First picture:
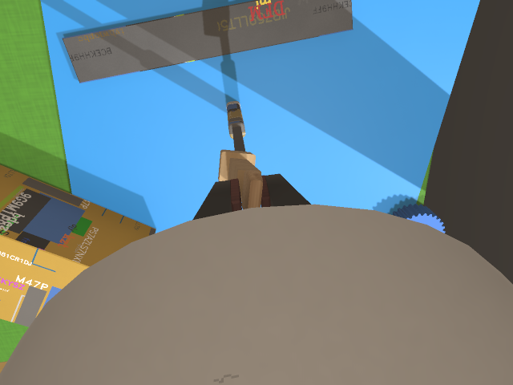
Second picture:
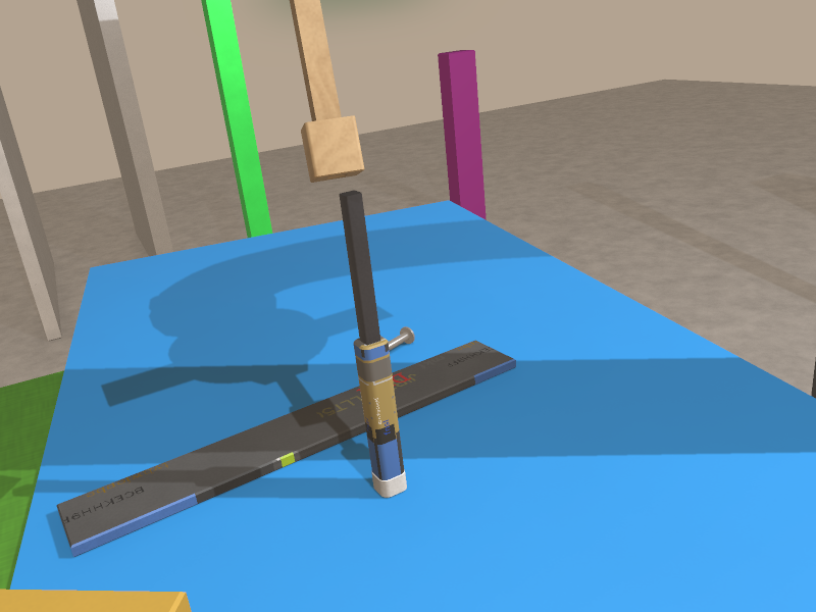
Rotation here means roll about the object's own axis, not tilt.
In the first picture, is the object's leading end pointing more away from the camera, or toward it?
Away

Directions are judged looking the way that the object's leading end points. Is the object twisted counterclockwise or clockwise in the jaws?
Clockwise

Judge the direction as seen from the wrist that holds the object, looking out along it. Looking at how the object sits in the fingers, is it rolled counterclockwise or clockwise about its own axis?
Clockwise
